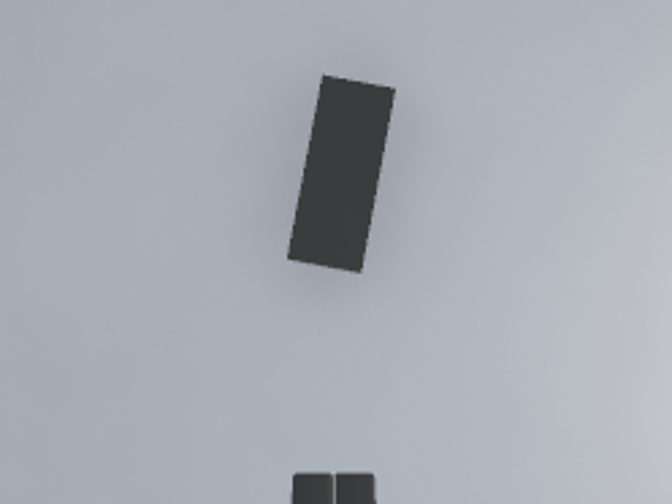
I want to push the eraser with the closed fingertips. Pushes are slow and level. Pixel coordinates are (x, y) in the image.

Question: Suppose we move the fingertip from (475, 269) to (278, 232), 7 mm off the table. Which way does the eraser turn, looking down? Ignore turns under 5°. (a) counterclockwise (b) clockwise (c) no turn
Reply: b
